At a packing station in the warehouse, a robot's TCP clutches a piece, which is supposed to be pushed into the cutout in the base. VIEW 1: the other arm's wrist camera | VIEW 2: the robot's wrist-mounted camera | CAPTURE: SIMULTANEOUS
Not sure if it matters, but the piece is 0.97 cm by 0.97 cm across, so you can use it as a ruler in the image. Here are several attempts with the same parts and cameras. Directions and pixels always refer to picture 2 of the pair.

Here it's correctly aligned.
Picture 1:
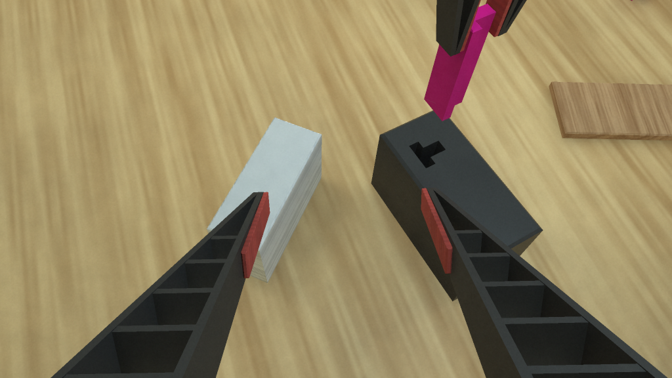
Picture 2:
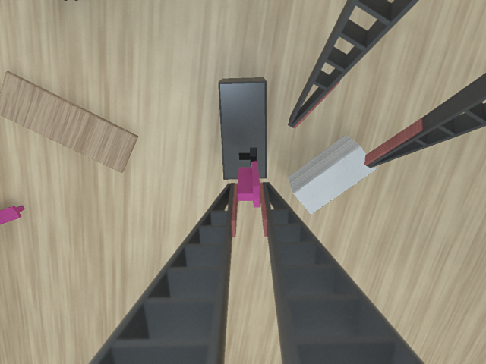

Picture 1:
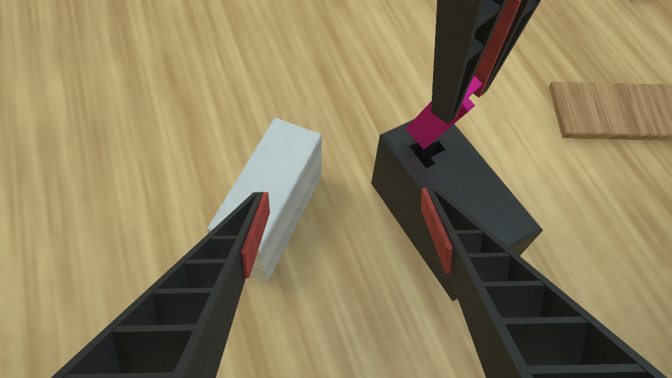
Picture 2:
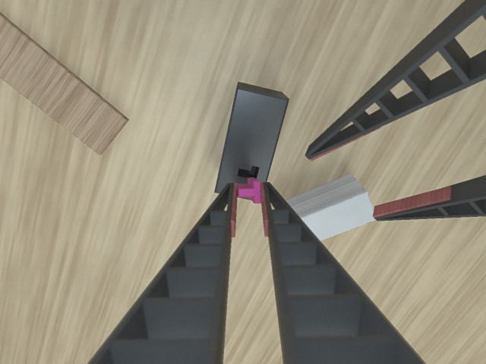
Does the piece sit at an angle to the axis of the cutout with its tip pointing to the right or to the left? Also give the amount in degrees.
left, 4°

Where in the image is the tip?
(244, 186)

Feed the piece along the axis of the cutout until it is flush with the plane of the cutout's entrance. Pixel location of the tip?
(244, 184)

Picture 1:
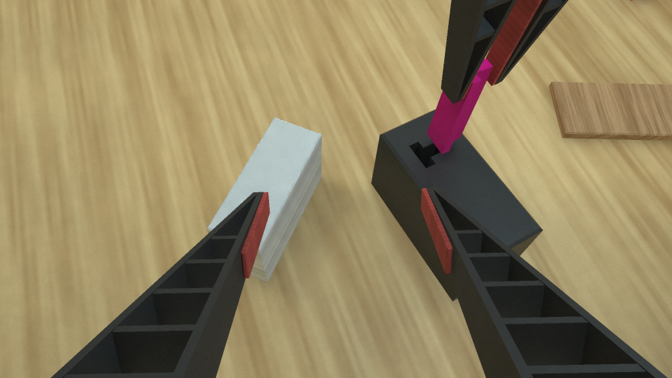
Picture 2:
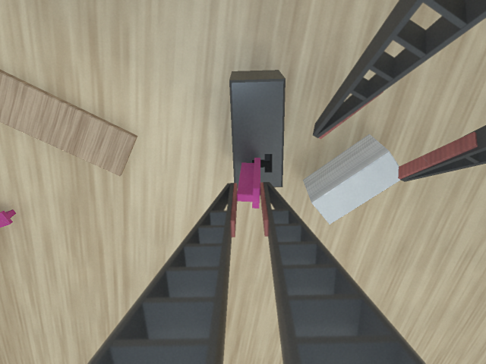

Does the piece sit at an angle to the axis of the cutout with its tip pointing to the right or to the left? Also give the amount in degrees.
right, 3°

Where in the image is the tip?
(250, 165)

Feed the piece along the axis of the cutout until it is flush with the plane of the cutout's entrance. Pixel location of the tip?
(250, 163)
